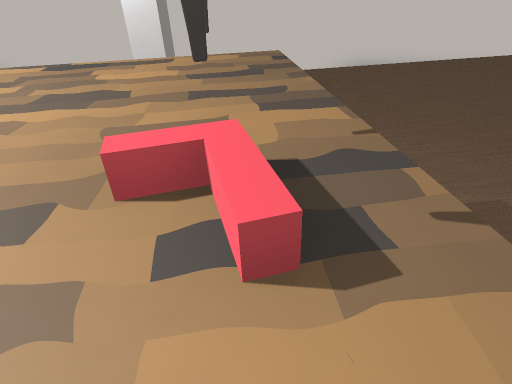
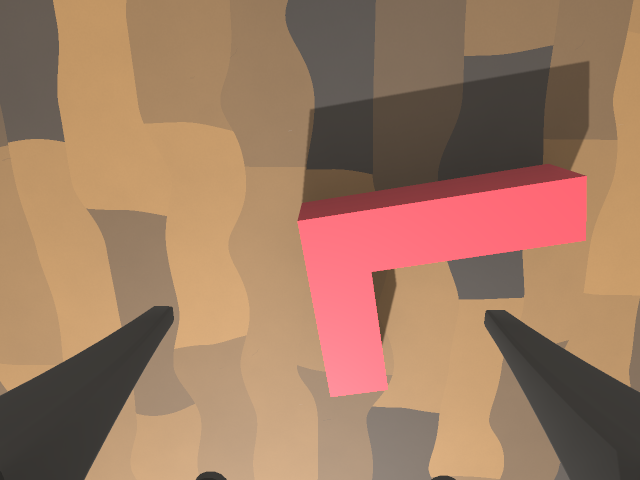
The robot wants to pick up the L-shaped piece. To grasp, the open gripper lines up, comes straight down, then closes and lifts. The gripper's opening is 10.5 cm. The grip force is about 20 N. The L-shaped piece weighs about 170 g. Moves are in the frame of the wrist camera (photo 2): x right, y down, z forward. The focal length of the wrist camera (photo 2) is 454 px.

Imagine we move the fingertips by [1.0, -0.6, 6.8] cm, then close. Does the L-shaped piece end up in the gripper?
Yes.

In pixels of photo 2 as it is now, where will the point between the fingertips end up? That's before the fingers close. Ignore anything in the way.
[345, 280]

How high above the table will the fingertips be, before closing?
2.2 cm
